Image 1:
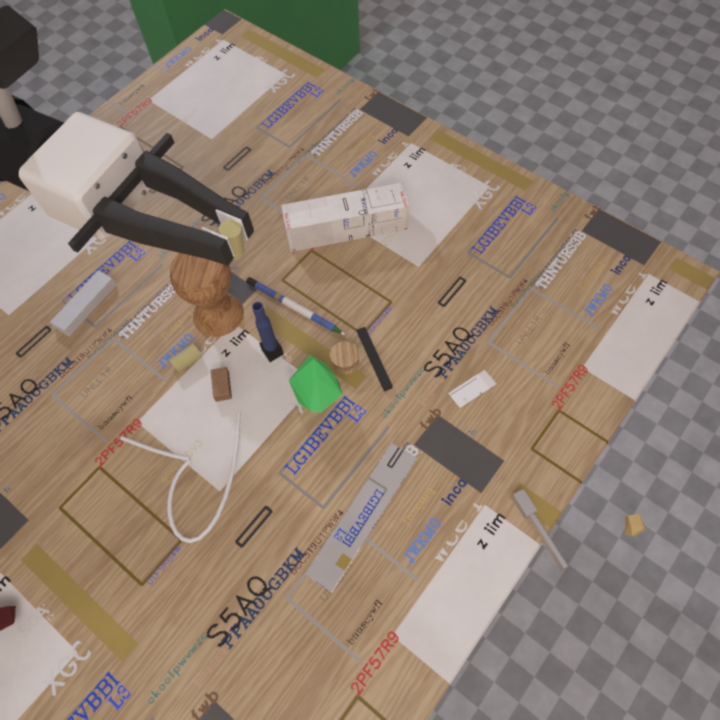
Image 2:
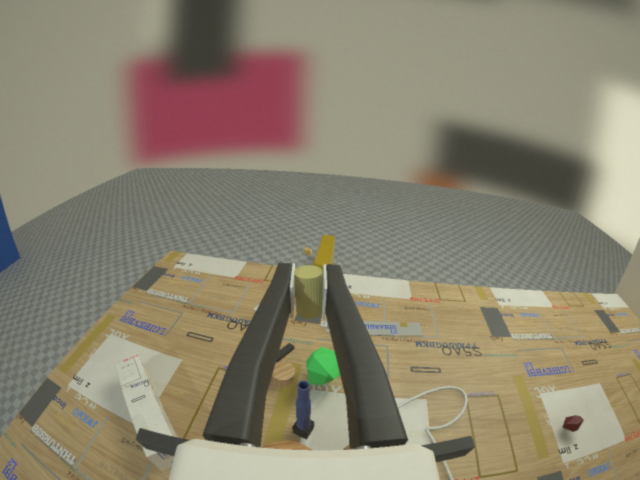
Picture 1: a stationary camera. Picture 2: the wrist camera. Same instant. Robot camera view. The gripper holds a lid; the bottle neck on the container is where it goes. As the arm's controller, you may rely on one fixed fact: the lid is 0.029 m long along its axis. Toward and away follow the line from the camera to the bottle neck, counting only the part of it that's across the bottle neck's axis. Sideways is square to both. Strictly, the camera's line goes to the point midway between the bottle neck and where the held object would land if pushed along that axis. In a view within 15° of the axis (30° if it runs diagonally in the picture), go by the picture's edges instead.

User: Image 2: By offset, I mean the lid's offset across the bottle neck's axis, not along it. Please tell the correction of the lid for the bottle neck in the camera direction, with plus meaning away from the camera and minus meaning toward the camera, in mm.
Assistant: +2 mm
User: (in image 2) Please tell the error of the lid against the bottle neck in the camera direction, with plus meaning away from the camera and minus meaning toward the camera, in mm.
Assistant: -2 mm
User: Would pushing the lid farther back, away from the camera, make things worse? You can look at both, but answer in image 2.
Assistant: No
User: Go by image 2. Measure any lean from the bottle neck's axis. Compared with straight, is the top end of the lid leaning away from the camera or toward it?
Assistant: Away
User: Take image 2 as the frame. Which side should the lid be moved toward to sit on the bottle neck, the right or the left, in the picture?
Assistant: left
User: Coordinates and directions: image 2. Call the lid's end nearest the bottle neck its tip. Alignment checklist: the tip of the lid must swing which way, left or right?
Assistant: left
